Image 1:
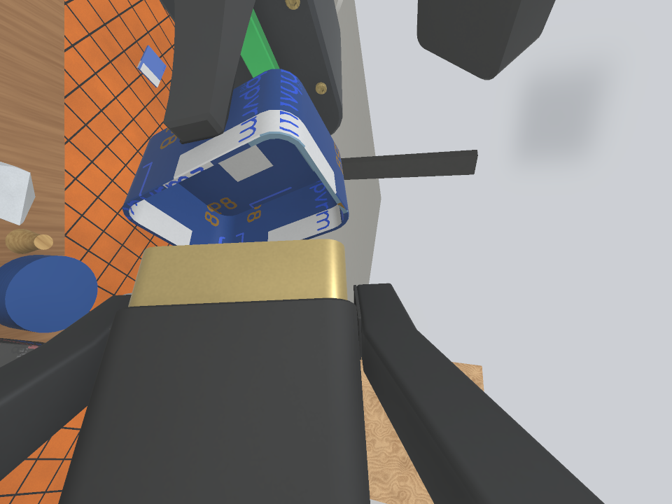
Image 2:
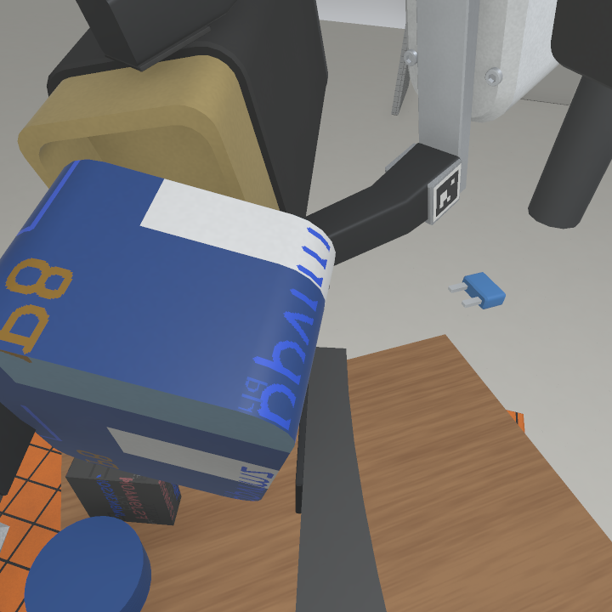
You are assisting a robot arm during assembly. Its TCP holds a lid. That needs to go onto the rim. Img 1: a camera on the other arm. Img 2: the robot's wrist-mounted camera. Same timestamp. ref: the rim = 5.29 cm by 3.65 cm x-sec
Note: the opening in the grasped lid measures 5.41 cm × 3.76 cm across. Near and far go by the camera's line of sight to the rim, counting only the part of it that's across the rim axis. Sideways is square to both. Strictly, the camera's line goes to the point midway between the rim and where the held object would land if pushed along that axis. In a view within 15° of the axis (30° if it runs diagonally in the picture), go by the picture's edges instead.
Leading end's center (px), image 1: (243, 217)
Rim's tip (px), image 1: (258, 270)
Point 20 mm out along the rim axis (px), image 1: (263, 215)
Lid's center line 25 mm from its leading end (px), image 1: (248, 161)
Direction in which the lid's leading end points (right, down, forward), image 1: [0.09, 0.84, -0.54]
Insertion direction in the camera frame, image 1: [0.04, 0.90, -0.44]
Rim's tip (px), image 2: (170, 236)
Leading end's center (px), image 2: (202, 297)
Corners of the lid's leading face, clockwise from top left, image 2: (48, 144), (347, 228), (287, 381), (119, 337)
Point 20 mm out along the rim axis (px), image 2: (138, 317)
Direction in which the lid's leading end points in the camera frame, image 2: [0.20, -0.83, 0.52]
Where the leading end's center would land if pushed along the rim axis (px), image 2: (218, 244)
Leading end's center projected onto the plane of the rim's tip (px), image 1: (238, 258)
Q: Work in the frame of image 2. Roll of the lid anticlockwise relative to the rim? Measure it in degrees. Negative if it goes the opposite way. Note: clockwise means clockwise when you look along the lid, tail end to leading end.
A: -22.5
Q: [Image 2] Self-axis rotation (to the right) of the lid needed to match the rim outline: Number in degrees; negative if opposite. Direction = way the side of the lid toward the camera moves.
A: -22.5
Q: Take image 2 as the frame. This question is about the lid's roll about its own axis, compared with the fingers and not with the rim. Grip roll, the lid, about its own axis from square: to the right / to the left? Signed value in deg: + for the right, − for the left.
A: 9.7
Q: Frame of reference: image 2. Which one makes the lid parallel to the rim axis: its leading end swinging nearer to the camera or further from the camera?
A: Further
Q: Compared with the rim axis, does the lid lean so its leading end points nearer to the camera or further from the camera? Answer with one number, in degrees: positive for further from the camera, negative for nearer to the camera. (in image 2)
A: -6.2
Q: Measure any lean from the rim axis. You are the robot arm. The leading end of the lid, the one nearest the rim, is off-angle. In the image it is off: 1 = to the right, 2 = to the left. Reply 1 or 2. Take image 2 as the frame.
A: 1
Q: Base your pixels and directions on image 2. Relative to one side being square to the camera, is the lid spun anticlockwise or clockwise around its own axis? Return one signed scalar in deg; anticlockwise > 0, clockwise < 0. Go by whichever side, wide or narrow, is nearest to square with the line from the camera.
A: 11.1
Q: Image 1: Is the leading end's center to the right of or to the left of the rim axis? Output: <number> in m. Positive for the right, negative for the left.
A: -0.0060
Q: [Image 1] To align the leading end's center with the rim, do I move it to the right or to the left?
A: Right
